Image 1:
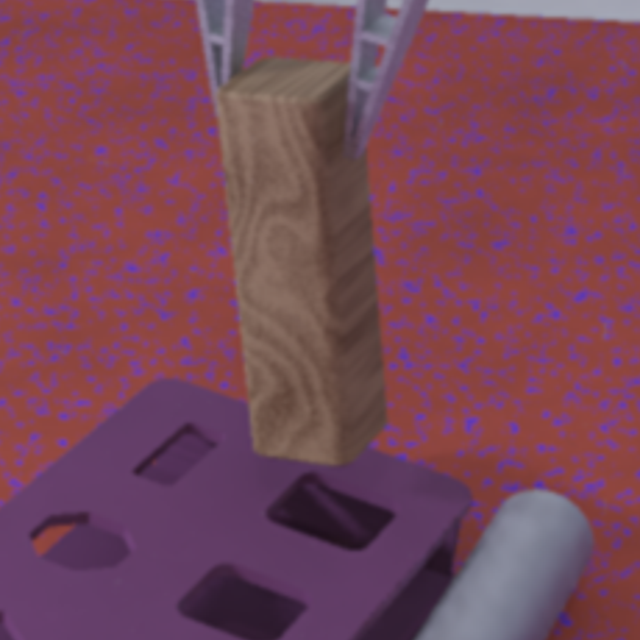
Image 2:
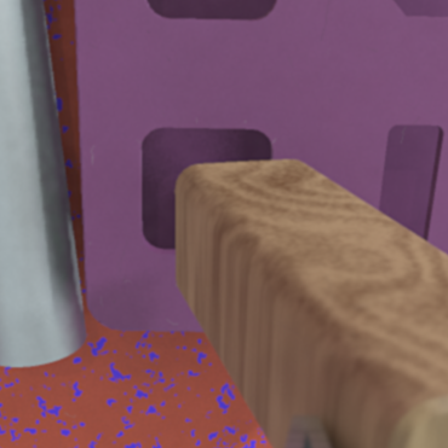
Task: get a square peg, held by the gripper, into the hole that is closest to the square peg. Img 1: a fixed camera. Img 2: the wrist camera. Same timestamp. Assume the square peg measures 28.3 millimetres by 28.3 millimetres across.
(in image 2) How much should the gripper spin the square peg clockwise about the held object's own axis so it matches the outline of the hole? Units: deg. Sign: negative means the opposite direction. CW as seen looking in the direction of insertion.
0.9
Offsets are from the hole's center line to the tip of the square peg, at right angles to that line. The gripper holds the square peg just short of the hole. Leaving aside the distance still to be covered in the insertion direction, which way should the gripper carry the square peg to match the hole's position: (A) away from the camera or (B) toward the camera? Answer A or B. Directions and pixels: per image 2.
B
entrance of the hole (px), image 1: (333, 510)
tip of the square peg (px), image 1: (321, 439)
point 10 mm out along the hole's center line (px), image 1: (338, 478)
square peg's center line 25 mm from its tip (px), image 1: (313, 350)
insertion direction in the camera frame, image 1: [-0.15, 0.82, 0.54]
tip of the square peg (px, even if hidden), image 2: (241, 228)
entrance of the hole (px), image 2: (205, 193)
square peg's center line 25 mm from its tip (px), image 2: (281, 270)
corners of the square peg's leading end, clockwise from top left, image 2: (179, 169), (305, 162), (298, 282), (179, 293)
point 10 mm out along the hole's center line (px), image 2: (206, 206)
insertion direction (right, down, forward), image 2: [0.00, -0.43, 0.90]
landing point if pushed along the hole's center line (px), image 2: (236, 204)
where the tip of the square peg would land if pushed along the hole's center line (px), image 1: (313, 497)
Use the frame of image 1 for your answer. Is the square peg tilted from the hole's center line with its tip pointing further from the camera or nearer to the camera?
nearer
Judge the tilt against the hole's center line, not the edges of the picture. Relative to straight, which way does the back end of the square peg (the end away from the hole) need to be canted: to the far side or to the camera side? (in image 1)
Camera side
